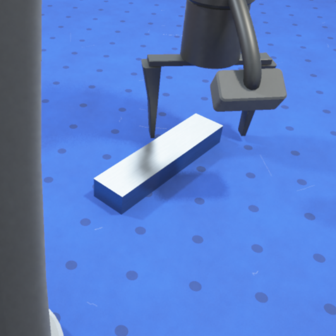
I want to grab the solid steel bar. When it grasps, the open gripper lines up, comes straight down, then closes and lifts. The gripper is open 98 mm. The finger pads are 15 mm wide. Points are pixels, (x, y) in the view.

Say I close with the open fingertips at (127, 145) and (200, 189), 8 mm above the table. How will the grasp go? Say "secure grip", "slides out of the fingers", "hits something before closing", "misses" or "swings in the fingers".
secure grip
